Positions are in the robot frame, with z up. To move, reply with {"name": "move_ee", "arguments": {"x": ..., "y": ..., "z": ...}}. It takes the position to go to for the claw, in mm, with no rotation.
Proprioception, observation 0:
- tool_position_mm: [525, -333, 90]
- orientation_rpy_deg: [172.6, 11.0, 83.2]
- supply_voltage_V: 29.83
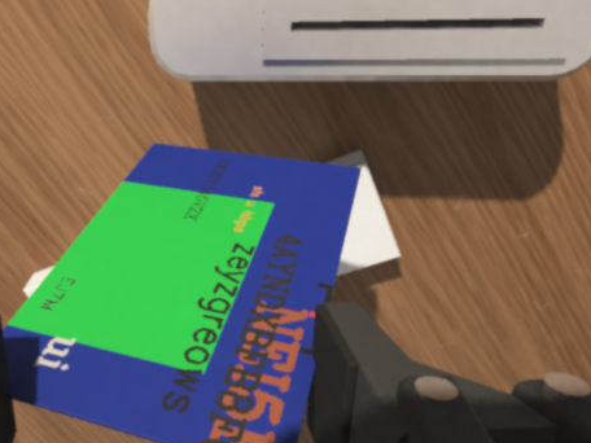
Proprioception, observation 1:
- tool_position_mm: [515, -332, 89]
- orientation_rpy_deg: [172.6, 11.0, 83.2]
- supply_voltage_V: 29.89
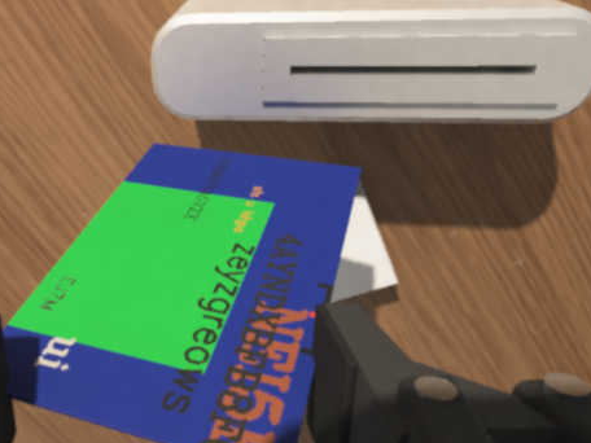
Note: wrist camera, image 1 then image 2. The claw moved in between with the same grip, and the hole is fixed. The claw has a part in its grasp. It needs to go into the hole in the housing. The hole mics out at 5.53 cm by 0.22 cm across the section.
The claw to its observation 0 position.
{"name": "move_ee", "arguments": {"x": 525, "y": -333, "z": 90}}
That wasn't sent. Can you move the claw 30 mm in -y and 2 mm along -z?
{"name": "move_ee", "arguments": {"x": 515, "y": -362, "z": 87}}
